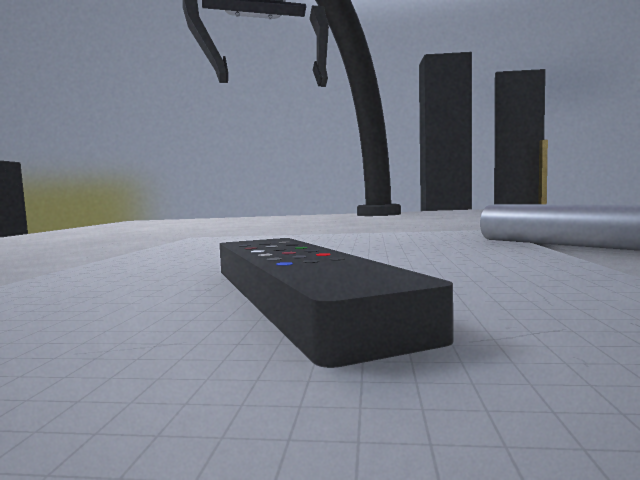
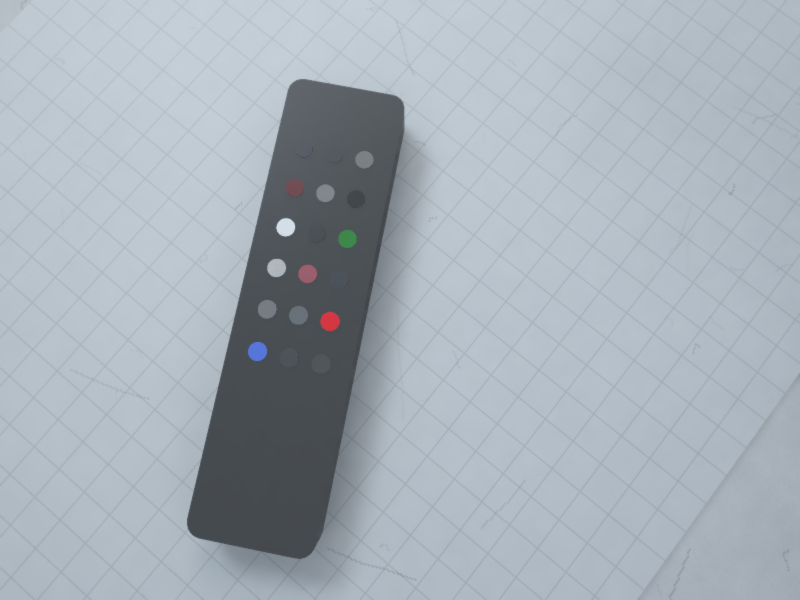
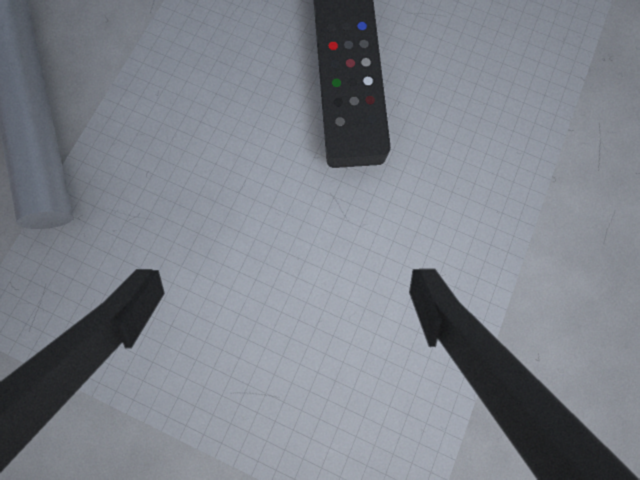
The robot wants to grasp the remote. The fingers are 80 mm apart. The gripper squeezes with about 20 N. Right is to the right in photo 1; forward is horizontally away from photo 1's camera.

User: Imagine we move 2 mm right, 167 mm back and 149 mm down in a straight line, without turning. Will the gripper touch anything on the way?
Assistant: Yes
